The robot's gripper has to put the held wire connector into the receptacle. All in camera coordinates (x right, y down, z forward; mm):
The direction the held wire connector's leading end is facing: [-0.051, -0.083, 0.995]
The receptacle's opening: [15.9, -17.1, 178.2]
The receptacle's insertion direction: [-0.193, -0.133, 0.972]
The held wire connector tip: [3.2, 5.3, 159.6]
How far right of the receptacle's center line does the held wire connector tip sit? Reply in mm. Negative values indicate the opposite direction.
-16.7
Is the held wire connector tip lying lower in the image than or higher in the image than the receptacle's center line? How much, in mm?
lower, 19.7 mm
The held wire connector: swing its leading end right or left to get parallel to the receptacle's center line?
left
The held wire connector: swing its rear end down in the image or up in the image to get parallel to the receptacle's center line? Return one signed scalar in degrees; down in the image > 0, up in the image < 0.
3.0
